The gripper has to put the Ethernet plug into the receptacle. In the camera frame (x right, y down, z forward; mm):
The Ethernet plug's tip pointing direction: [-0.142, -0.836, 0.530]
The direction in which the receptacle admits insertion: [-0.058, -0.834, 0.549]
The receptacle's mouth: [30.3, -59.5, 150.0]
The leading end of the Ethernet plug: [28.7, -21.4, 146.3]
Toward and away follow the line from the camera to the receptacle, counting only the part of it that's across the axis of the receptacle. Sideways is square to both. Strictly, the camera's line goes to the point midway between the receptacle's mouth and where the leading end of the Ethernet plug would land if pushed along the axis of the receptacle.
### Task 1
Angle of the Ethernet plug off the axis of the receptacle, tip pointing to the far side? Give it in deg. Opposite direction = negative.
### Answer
-3
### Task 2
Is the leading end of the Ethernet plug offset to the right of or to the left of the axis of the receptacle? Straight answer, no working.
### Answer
left
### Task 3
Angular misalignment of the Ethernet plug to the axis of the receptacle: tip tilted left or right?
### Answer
left
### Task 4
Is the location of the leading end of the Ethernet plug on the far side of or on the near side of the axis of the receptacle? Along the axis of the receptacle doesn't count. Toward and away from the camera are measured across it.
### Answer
far side
